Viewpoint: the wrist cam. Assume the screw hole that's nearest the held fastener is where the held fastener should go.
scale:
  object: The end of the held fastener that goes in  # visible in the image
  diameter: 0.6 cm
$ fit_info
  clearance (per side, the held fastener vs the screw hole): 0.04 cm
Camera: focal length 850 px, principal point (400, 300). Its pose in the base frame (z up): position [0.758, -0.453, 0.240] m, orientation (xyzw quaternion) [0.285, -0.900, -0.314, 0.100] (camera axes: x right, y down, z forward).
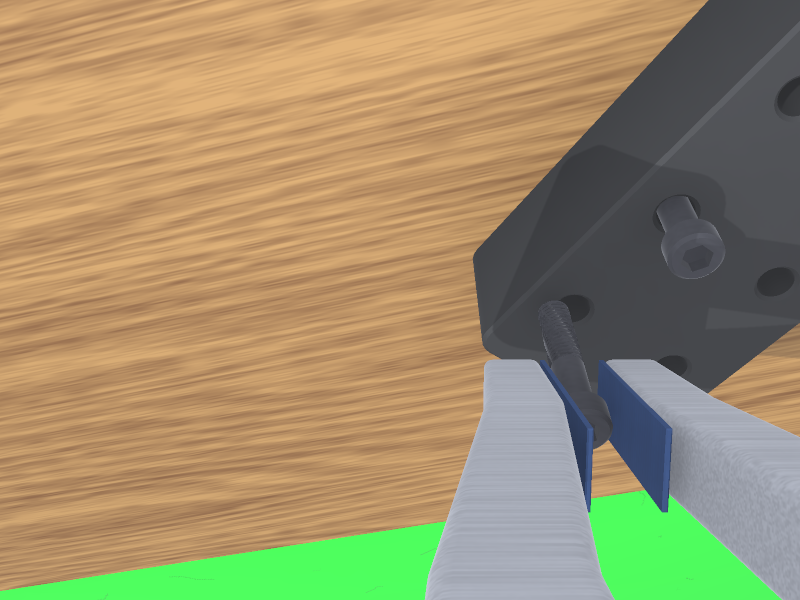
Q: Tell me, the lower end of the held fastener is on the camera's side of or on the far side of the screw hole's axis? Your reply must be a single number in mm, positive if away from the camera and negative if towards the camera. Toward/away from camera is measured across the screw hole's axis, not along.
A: -2

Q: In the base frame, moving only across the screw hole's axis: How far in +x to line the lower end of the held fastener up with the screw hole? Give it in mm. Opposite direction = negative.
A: -4

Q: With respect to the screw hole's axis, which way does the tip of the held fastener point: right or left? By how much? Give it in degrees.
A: Left, 1 deg

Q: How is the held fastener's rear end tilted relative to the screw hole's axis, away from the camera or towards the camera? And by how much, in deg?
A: Towards, 3 deg

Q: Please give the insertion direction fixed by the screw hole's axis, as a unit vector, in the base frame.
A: [0.00, 0.00, -1.00]

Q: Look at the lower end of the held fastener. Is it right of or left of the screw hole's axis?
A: Left

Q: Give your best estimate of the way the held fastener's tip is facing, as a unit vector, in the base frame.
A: [-0.03, 0.05, -1.00]
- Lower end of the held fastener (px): (553, 312)
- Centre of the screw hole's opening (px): (572, 311)
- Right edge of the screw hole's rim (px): (590, 307)
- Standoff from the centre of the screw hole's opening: 1 mm
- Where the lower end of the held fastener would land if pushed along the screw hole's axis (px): (552, 307)
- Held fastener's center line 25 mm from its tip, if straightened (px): (574, 407)
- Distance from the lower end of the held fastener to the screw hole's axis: 4 mm
